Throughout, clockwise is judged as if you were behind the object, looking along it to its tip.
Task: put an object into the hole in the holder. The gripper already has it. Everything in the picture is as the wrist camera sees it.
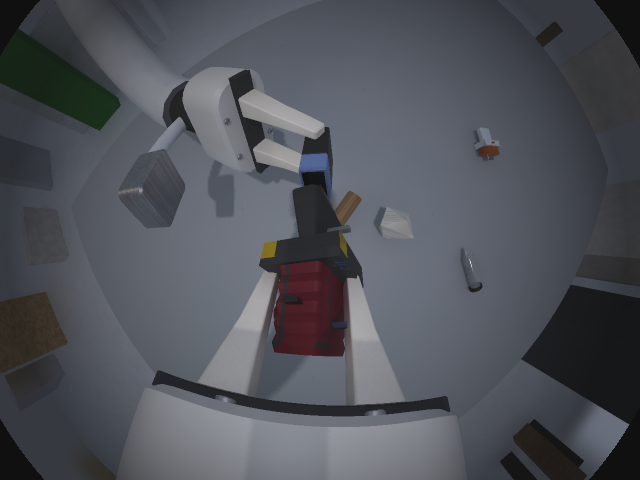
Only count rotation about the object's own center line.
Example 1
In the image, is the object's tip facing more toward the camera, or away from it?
Away
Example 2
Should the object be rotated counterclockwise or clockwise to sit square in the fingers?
Clockwise
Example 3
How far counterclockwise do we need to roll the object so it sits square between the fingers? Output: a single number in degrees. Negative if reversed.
-25
